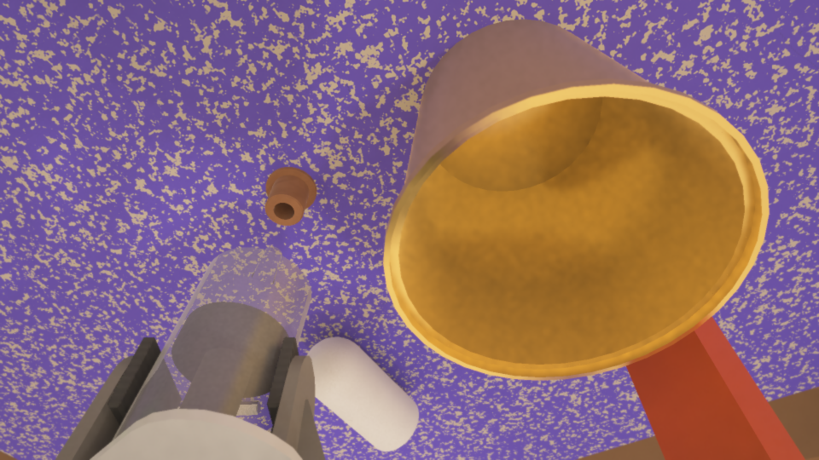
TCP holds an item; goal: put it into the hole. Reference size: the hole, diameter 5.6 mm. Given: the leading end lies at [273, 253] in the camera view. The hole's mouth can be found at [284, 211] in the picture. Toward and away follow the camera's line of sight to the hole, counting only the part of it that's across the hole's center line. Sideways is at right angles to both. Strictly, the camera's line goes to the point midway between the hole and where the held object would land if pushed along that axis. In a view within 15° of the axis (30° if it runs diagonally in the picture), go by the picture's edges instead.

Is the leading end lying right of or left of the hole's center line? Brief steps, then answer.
Leading end at [273, 253], hole at [284, 211]
Gap along the axis ≈ 18.5 mm
Pushed straight in, it lands at [288, 209]
Its miss has a component of 3.5 px right
Scale that way ≈ 3.83 px/mm
Offset = 3.5 / 3.83 = 0.9 mm
Answer: right

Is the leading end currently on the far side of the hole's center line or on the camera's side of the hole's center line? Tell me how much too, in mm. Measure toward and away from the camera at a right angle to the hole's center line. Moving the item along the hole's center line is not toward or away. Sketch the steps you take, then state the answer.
Leading end at [273, 253], hole at [284, 211]
Gap along the axis ≈ 18.5 mm
Pushed straight in, it lands at [288, 209]
Its miss has a component of 2.8 px towards the camera
Scale that way ≈ 2.99 px/mm
Offset = 2.8 / 2.99 = 0.9 mm
Answer: camera's side, 0.9 mm

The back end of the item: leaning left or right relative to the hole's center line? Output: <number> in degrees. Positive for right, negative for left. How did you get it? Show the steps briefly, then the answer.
Leading end at [273, 253]
50 mm back along its center line: [193, 448]
If it were straight, that would be at [207, 449]
The difference has a component of 13.5 px left
At about 6.46 px/mm, that's 13.5 / 6.46 = 2.1 mm
Its back end leans asin(2.1 / 50) = 2° that way, so its leading end points right
Answer: -2

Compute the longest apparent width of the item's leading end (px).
17 px

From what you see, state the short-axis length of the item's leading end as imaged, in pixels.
13 px

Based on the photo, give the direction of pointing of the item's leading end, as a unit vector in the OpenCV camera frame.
[0.04, -0.59, 0.80]

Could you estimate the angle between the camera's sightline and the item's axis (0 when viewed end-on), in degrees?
42 degrees
